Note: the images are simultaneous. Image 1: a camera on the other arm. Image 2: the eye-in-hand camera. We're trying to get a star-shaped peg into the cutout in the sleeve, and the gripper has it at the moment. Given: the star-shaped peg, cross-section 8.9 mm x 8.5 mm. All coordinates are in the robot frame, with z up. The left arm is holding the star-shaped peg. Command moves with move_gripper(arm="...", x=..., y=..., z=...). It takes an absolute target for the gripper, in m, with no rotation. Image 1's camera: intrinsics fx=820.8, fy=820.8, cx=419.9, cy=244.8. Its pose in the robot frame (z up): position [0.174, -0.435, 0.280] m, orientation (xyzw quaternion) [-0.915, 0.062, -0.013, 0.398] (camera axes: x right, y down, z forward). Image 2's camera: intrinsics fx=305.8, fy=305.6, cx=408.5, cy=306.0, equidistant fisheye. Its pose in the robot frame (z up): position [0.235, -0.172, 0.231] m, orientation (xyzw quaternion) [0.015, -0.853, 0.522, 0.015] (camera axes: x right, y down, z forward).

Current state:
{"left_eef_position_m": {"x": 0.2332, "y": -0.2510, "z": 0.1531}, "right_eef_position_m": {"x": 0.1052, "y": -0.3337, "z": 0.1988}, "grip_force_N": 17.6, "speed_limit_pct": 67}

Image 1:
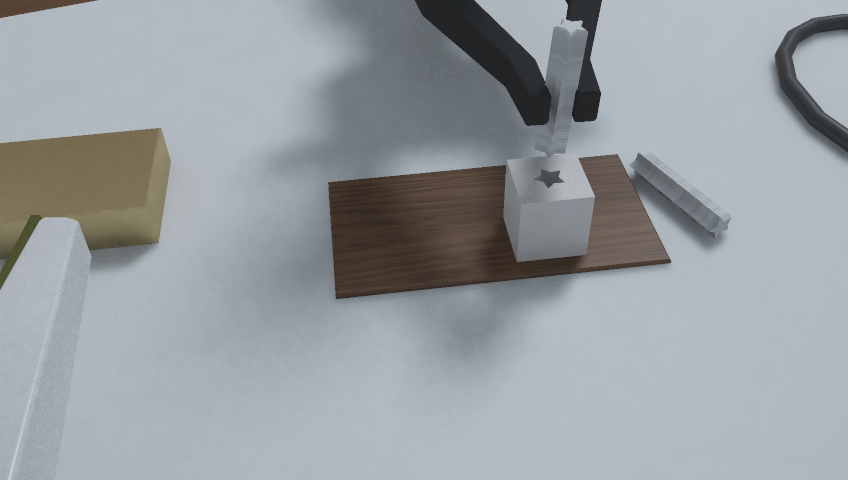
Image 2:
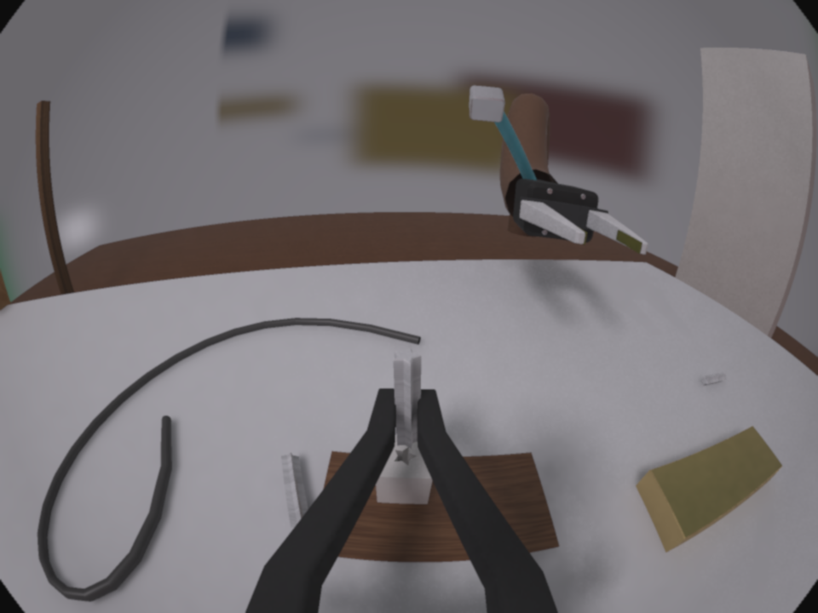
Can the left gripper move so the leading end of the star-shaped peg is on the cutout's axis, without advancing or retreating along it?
move_gripper(arm="left", x=0.2339, y=-0.2511, z=0.1531)
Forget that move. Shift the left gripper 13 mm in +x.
move_gripper(arm="left", x=0.2462, y=-0.2510, z=0.1531)
